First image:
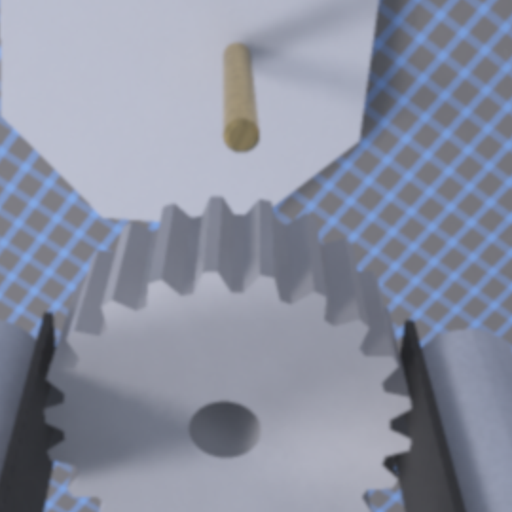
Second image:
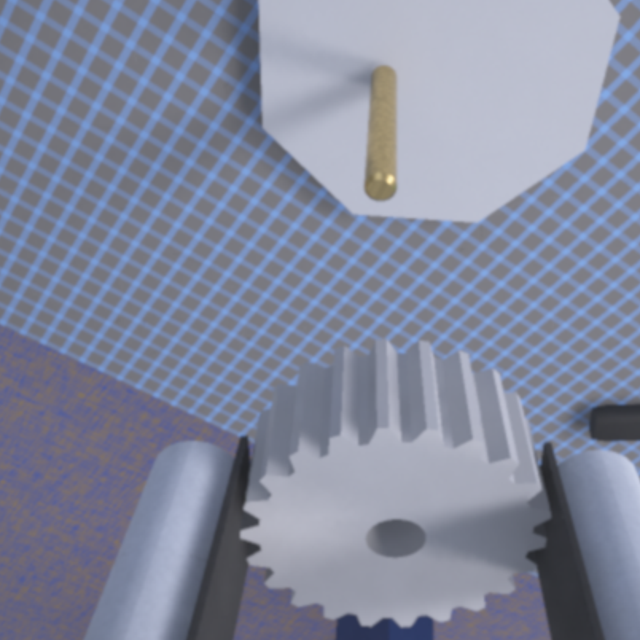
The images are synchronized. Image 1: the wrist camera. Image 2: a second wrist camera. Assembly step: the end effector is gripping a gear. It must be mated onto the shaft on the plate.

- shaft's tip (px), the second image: [380, 190]
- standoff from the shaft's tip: 78.7 mm
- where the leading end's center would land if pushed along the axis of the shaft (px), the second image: [394, 190]
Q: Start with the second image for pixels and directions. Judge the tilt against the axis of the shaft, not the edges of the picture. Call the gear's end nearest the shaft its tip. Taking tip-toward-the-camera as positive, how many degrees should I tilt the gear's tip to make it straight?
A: 4 degrees
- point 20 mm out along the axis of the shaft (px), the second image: [378, 237]
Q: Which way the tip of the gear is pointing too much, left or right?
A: It points too much to the left.
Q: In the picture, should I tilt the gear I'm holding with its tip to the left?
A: No
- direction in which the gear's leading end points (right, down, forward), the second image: [-0.01, -0.57, 0.82]
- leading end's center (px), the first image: [228, 338]
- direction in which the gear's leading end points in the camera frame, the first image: [0.05, -0.40, 0.91]
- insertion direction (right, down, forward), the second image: [0.02, -0.62, 0.79]
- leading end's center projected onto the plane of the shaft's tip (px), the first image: [226, 137]
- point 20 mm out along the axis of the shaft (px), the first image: [243, 173]
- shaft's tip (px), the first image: [241, 137]
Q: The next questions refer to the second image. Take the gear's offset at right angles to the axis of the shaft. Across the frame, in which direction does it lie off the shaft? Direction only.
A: right
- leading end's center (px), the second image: [392, 445]
